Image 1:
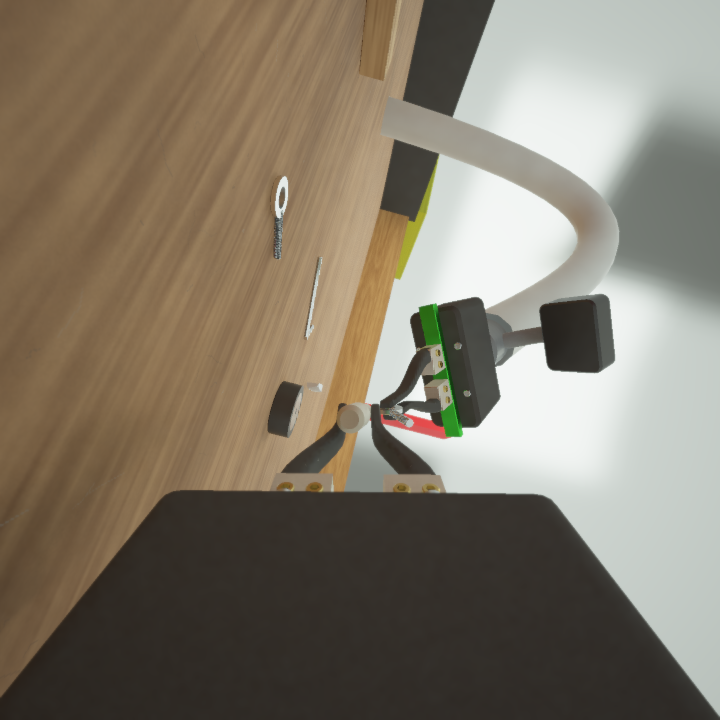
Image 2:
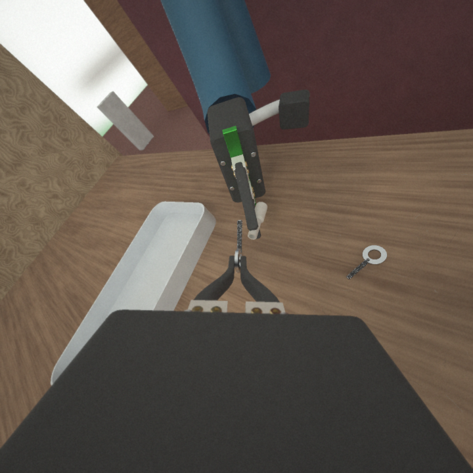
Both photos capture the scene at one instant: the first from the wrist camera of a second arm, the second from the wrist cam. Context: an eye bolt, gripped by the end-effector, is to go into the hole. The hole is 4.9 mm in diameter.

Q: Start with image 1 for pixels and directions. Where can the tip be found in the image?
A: (409, 423)

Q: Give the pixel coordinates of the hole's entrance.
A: (364, 411)

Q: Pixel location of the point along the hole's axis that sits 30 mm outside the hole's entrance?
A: (372, 407)

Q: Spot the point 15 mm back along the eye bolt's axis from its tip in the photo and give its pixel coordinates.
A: (397, 415)

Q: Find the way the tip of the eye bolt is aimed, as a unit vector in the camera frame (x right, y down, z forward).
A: [0.29, 0.09, -0.95]

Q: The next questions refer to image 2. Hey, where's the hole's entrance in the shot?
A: (252, 236)

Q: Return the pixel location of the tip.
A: (239, 220)

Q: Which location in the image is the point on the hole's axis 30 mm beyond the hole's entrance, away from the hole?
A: (242, 268)

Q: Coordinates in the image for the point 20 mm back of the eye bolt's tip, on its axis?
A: (239, 247)

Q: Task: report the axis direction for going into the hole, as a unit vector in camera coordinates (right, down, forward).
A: [0.28, -0.75, 0.60]

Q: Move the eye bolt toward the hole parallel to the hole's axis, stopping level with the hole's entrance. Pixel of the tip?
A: (241, 217)

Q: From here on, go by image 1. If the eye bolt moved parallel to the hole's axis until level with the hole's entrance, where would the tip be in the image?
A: (409, 424)

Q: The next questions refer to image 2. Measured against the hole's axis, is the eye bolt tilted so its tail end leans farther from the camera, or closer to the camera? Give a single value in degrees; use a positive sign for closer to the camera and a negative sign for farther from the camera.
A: -21

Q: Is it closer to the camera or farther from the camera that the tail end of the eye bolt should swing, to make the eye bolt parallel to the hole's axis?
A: Closer

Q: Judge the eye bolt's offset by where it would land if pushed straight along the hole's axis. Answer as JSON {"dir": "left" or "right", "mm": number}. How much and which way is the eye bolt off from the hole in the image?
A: {"dir": "left", "mm": 13}

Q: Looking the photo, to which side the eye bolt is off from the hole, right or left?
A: Left

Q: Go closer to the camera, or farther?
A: Farther.

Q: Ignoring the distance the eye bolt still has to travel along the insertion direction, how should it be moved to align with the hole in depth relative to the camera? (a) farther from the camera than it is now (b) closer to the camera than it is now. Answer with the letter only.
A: a

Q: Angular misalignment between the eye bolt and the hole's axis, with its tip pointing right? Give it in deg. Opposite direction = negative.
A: -18

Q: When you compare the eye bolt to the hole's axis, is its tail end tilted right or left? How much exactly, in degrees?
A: 18° right
